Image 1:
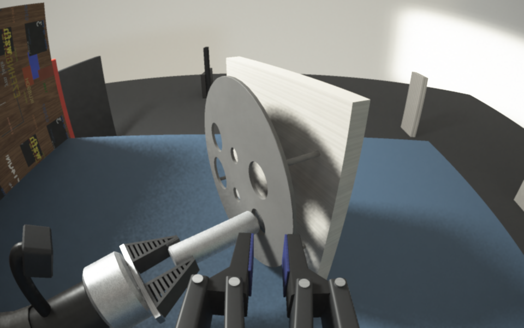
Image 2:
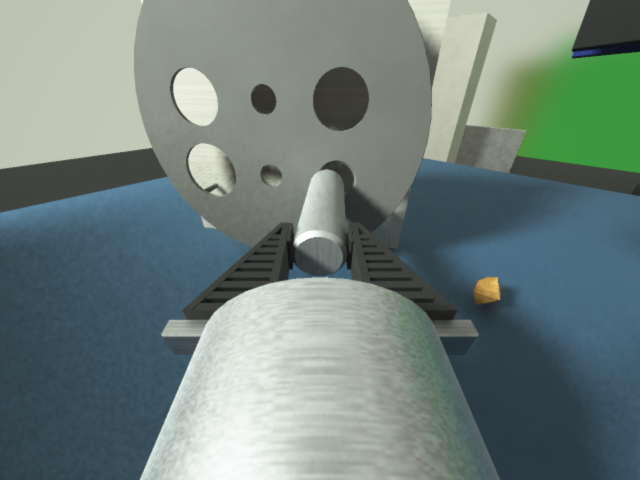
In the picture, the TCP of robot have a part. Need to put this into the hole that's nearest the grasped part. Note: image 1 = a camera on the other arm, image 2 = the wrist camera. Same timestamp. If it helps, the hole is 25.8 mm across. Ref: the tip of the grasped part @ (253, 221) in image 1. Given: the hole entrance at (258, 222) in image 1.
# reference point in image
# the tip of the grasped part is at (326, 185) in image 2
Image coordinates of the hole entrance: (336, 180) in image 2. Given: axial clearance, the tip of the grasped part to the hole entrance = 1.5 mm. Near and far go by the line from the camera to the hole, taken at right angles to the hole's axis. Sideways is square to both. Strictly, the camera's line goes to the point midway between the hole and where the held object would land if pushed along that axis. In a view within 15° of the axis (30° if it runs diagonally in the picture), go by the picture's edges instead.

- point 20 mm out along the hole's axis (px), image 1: (240, 228)
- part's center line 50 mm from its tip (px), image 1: (211, 241)
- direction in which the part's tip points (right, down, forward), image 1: [0.80, -0.32, 0.50]
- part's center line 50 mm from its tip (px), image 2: (323, 214)
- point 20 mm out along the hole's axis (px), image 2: (332, 189)
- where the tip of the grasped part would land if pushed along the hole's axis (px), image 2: (327, 184)
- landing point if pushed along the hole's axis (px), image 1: (254, 220)
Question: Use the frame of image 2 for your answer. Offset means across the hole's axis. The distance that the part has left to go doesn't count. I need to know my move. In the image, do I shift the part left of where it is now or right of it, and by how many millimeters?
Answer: Right of it, 5.1 mm
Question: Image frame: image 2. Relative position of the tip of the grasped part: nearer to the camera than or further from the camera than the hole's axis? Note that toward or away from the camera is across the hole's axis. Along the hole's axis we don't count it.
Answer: further
